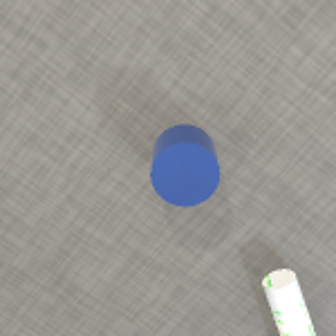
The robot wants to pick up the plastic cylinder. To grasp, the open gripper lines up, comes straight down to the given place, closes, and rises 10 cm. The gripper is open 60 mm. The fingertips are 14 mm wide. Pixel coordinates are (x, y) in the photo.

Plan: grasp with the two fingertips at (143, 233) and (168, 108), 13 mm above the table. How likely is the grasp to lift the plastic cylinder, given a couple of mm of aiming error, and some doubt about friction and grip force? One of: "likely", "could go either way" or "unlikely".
could go either way
